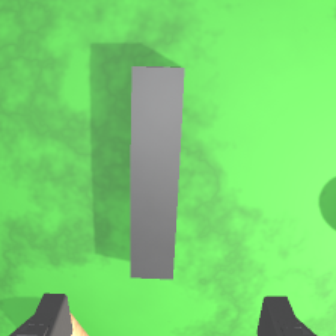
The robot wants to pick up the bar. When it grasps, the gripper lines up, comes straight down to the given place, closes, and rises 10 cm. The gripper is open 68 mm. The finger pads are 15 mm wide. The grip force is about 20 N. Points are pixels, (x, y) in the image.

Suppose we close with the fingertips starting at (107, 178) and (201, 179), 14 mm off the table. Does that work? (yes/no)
yes
